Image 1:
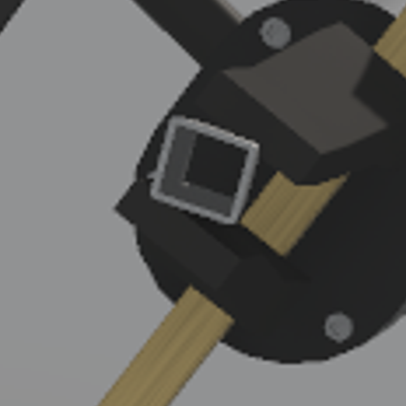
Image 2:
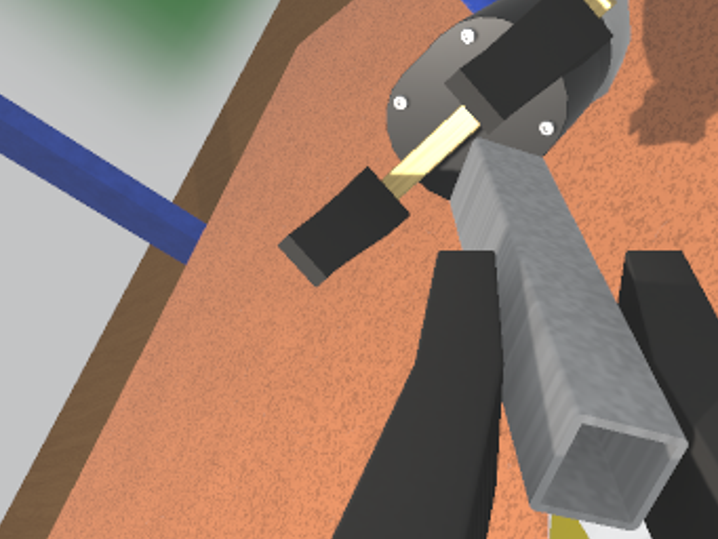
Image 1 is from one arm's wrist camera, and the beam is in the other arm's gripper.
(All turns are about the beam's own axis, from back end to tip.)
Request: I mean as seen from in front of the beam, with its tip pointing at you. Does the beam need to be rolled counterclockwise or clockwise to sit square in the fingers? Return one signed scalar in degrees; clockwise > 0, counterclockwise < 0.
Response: 19.9
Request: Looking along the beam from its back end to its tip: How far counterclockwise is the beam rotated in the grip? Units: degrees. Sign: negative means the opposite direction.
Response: -19.9
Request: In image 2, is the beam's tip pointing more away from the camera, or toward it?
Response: away
